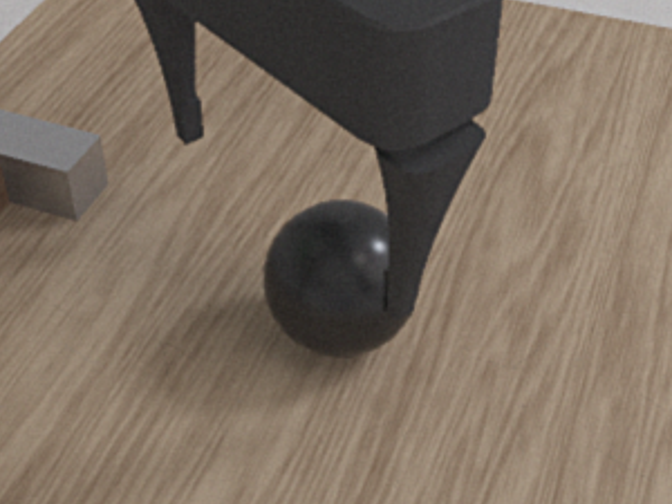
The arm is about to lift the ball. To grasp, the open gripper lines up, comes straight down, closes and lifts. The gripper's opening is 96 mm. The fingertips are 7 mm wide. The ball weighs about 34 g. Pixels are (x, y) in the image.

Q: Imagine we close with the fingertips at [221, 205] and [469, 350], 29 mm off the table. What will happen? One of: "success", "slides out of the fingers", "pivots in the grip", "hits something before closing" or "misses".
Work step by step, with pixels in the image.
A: Way in: clear.
The fingers overlap it by 19 mm from their tips.
Width at the pads: 45 mm
Once gripped, the pads press on it about 10° from head-on.
Weight: about 34 g
Center of mass: [341, 278], 3 mm horizontally from the middle of where it's gripped
The pads can hold that.
Answer: success
